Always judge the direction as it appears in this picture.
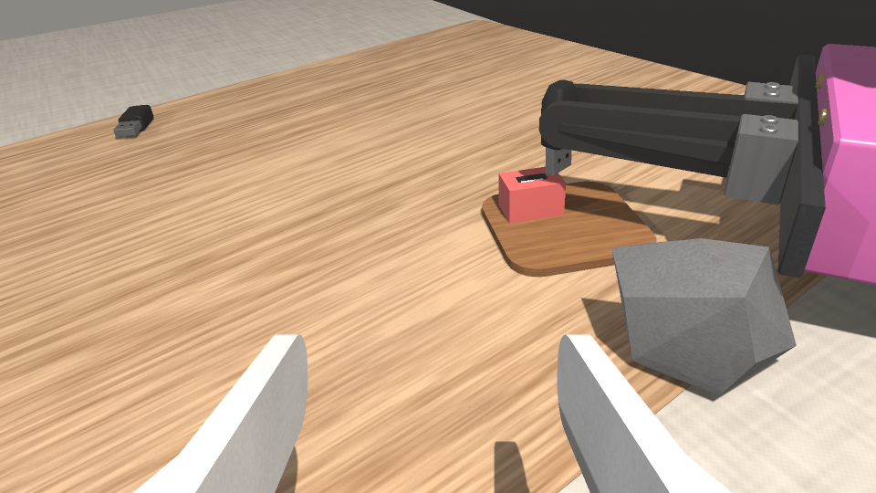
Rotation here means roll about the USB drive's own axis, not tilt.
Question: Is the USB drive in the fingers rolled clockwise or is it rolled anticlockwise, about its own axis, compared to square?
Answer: clockwise
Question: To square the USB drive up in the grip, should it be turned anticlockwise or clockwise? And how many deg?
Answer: 20° anticlockwise
